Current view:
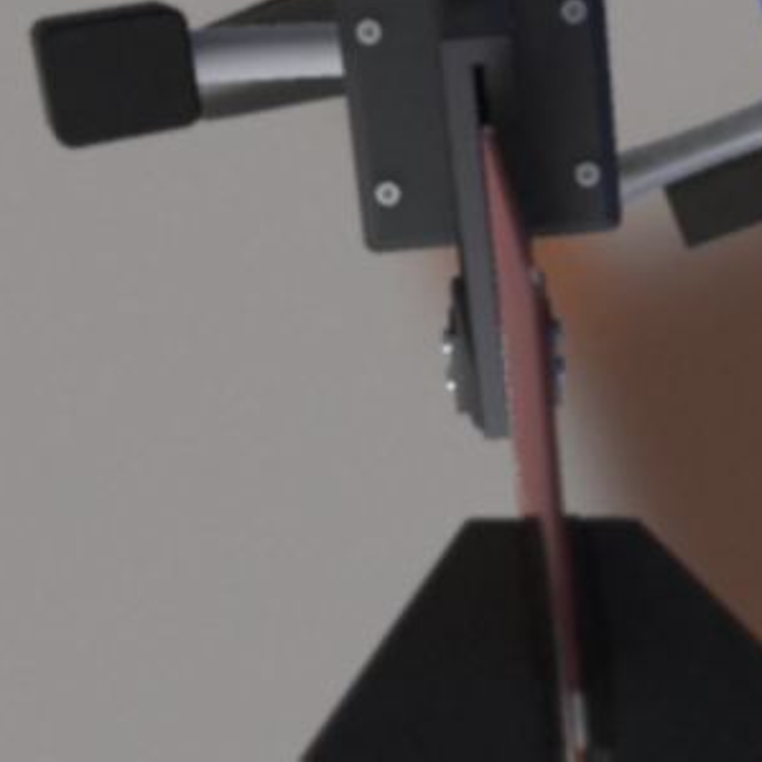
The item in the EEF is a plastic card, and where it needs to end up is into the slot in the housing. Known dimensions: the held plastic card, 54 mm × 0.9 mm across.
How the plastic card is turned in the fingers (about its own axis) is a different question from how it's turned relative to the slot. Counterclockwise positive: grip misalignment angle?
+5°
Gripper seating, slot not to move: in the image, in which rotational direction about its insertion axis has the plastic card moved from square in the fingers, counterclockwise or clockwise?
Counterclockwise
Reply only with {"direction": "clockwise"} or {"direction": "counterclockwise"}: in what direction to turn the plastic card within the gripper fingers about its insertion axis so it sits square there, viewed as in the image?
{"direction": "clockwise"}
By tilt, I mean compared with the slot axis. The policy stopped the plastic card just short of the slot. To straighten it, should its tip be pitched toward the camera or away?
Its tip should be pitched toward the camera.
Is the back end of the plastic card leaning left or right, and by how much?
Right, 2°
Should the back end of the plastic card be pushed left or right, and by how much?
Left, 2°
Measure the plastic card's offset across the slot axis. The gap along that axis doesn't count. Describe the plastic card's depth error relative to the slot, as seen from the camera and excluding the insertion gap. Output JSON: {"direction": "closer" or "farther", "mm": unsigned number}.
{"direction": "farther", "mm": 7.1}
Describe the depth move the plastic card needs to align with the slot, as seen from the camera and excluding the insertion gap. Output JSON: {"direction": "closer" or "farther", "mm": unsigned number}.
{"direction": "closer", "mm": 7.1}
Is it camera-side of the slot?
No.
